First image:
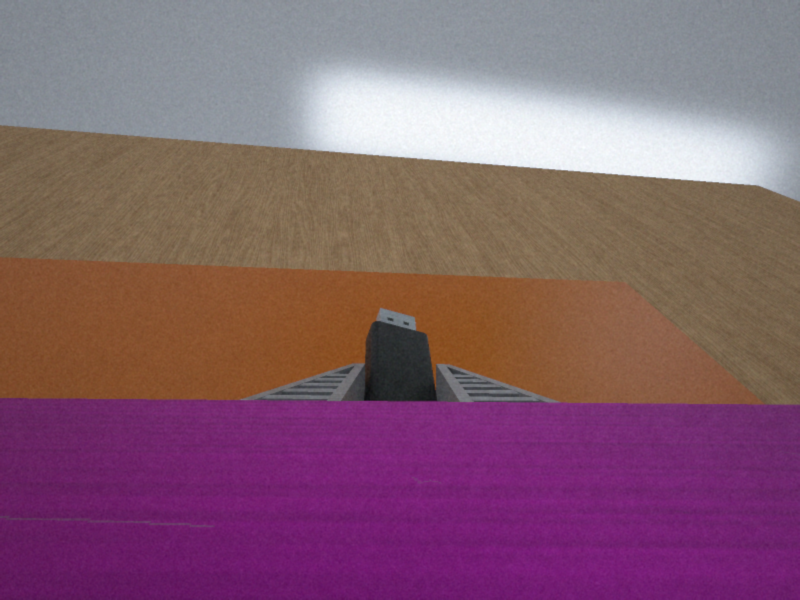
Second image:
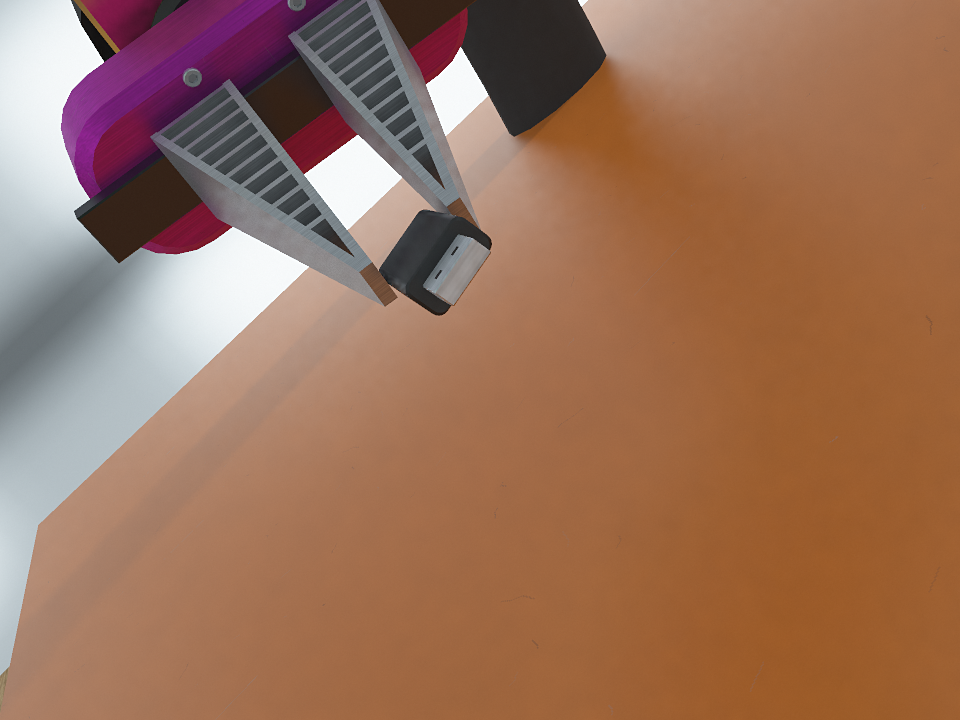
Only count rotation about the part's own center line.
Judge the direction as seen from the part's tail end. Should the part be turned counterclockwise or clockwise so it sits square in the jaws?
counterclockwise

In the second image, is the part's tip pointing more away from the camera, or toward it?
toward
